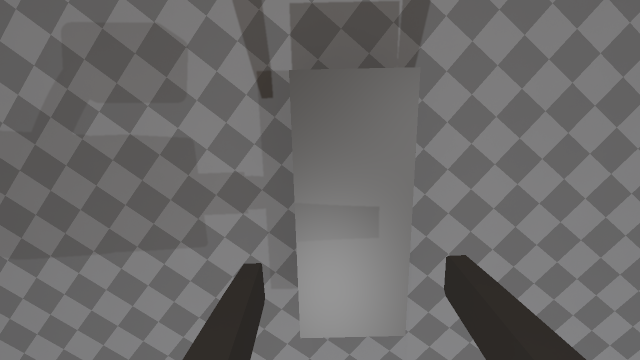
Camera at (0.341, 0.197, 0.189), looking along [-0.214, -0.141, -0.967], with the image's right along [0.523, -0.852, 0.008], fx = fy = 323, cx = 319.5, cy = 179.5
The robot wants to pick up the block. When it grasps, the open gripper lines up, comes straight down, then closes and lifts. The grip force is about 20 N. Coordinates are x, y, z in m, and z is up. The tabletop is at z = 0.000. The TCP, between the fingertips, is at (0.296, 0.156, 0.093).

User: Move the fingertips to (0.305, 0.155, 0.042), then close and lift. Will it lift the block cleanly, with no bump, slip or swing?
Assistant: Yes.

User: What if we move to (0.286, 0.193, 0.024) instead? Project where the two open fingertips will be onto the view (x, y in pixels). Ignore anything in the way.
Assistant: (213, 191) and (327, 187)

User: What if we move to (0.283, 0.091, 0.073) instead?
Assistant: (388, 348) and (529, 342)

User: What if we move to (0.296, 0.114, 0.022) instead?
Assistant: (348, 244) and (456, 240)

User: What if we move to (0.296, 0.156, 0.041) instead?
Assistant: (280, 221) and (404, 216)

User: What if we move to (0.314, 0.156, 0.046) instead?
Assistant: (297, 196) and (428, 191)

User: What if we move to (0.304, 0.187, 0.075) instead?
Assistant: (207, 198) and (371, 192)
